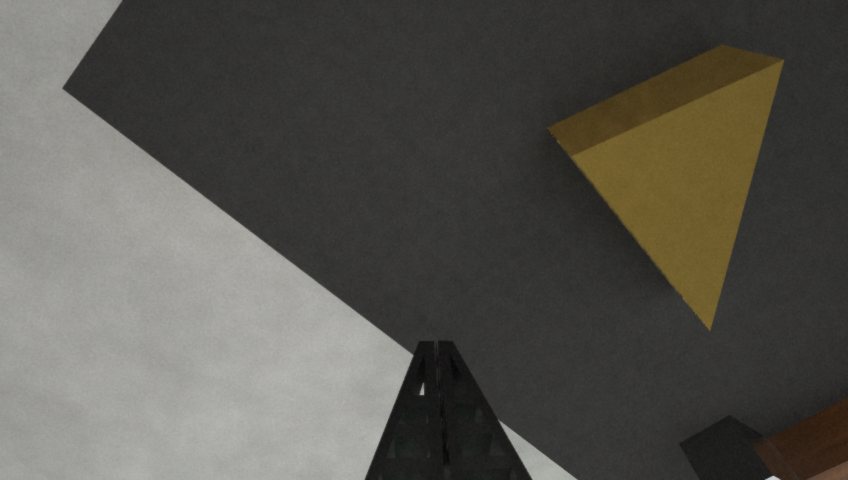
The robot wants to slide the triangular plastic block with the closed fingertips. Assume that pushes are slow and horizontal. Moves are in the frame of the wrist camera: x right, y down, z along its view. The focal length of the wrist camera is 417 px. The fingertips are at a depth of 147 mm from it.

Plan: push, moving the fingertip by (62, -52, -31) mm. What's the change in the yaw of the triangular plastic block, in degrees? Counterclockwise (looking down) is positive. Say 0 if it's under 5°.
0
